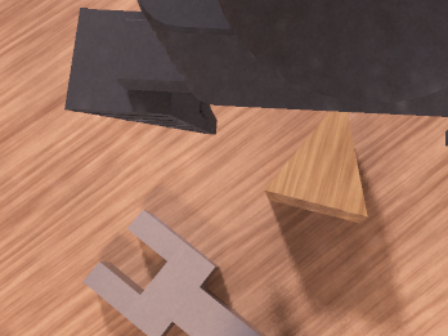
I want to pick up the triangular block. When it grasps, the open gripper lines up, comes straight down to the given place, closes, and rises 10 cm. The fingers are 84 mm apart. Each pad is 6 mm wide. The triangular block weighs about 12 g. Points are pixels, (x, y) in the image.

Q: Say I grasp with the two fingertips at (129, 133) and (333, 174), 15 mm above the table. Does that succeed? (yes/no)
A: no
